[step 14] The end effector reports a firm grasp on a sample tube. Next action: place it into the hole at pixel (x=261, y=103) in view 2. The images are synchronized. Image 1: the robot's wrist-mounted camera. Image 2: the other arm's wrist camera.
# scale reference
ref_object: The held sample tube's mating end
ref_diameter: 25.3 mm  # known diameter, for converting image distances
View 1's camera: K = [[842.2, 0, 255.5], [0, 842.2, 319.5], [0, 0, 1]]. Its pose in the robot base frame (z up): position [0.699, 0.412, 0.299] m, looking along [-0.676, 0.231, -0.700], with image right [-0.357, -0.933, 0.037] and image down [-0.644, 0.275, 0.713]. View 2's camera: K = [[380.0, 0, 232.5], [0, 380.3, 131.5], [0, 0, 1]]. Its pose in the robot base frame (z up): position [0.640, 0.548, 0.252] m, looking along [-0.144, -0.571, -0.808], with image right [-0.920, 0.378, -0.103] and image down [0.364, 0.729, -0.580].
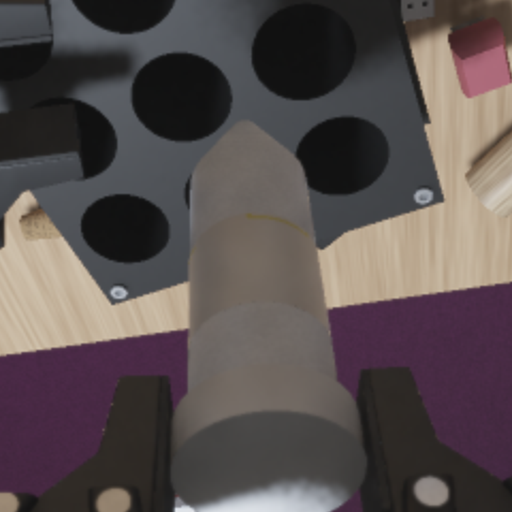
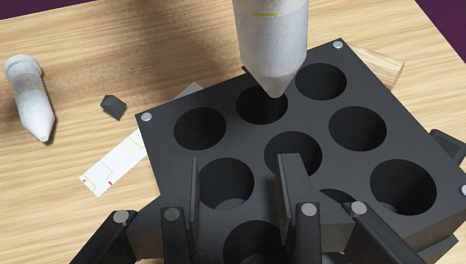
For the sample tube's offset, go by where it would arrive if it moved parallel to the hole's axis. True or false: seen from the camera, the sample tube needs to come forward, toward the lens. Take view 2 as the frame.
False

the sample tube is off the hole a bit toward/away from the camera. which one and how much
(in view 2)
toward, 15.5 mm

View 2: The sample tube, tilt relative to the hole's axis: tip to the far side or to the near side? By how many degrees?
Near side, 1°
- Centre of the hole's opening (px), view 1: (303, 54)
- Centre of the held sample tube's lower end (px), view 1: (244, 131)
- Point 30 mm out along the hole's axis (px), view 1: (313, 118)
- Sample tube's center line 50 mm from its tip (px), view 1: (254, 269)
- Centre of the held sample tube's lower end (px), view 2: (275, 92)
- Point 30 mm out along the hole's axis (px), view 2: (259, 61)
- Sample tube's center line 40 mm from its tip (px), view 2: (271, 15)
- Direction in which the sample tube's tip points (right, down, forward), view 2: [0.13, 0.59, 0.80]
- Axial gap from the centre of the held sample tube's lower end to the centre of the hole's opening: 25.9 mm
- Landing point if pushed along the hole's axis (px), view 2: (276, 127)
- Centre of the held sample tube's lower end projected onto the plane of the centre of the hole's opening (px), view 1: (241, 76)
